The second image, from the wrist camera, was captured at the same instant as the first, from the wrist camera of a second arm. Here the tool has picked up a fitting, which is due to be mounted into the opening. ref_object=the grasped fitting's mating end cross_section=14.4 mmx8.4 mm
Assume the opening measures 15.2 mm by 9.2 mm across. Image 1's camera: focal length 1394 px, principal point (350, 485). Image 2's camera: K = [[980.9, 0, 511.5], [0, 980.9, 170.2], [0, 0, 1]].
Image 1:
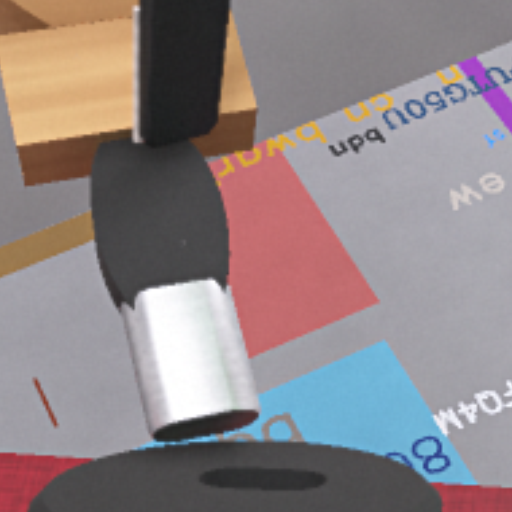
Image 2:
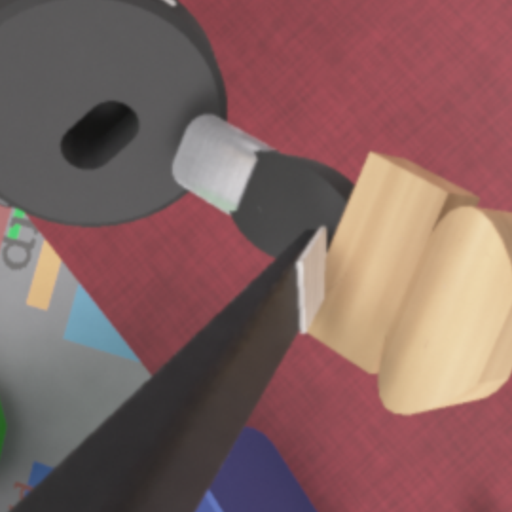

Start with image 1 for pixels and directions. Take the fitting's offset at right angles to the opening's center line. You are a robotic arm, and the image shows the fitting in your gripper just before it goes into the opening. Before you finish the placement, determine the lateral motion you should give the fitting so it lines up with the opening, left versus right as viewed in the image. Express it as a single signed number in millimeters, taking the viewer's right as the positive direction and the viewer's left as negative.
+7 mm

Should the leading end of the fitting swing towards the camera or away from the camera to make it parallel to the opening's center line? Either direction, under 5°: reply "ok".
away

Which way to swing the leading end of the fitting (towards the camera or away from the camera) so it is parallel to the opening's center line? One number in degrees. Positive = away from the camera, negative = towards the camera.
32

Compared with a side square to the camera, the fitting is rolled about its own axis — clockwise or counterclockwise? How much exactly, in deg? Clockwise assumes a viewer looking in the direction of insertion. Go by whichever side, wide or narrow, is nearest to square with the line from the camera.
6° counterclockwise

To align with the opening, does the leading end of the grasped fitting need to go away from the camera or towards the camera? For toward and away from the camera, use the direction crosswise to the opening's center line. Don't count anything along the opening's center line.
towards

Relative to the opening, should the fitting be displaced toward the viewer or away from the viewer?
Toward the viewer

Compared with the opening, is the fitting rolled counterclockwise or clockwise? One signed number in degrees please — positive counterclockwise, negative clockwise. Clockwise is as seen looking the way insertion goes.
21

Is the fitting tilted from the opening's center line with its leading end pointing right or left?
right

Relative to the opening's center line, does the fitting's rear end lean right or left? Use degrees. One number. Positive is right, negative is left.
-12
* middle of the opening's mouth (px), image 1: (262, 478)
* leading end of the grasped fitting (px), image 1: (206, 426)
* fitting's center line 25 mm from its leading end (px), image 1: (163, 248)
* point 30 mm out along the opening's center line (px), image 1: (258, 215)
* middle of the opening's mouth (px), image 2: (100, 135)
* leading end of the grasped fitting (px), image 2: (195, 148)
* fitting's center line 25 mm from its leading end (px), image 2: (289, 203)
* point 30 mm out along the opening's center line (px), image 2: (102, 207)
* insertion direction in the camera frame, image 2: [-0.36, -0.41, 0.84]
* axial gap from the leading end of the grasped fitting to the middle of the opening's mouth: 3 mm
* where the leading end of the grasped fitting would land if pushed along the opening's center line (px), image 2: (194, 142)
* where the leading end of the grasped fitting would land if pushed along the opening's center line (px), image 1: (206, 448)
